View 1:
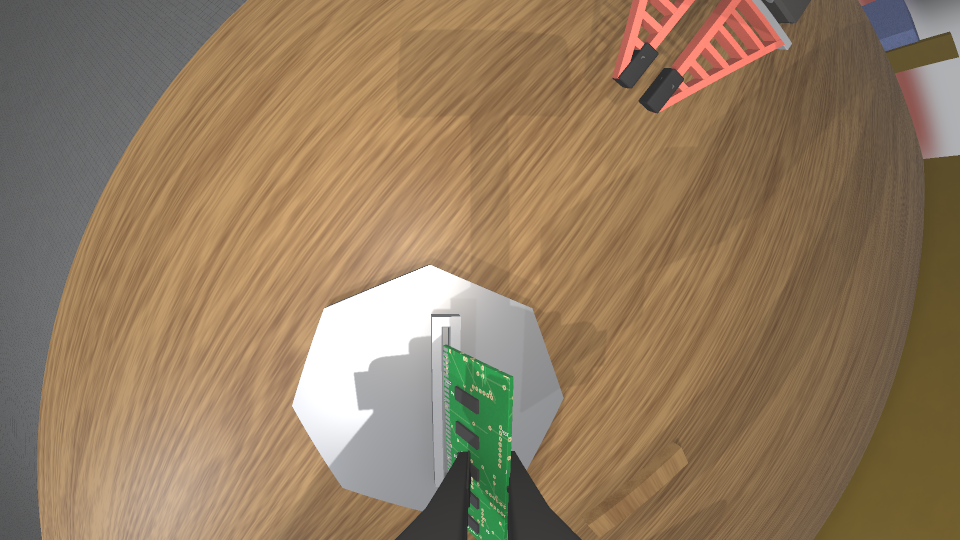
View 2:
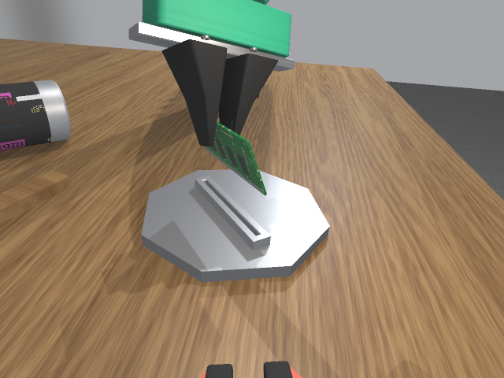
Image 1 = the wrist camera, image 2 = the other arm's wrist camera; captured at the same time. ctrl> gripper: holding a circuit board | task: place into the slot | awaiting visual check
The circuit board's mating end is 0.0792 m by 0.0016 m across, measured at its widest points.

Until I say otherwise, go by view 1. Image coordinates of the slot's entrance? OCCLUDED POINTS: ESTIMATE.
[446, 410]

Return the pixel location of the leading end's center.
[447, 437]

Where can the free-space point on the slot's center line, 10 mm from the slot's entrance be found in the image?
[449, 419]

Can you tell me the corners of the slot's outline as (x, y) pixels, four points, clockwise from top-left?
[443, 329], [449, 328], [450, 477], [444, 478]

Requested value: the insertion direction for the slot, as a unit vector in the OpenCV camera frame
[-0.20, -0.05, 0.98]

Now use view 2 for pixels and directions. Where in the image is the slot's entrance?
[228, 204]

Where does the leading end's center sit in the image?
[233, 169]

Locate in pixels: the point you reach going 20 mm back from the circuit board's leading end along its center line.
[223, 146]

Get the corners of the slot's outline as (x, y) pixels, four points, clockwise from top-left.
[203, 180], [206, 179], [259, 233], [255, 234]

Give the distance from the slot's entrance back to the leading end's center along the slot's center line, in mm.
27.0 mm

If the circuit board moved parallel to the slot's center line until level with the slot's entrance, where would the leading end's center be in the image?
[231, 203]

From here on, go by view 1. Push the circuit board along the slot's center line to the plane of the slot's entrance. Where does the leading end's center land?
[440, 410]

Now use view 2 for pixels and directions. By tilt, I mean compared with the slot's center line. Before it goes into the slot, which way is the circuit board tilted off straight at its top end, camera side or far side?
Camera side

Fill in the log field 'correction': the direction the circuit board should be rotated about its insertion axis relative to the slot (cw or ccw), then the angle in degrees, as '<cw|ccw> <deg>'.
cw 2

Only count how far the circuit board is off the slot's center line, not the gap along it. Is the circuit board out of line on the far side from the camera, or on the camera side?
On the far side from the camera, 1.0 mm.

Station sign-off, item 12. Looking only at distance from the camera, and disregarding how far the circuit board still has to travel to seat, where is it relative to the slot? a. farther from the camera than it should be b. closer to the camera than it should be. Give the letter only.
a

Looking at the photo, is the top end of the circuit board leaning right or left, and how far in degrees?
Left, 19°

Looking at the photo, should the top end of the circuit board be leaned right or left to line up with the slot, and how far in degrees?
Right, 19°

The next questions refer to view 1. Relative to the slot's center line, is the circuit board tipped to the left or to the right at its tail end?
right

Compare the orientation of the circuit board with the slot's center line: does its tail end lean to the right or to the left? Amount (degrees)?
right, 21 deg
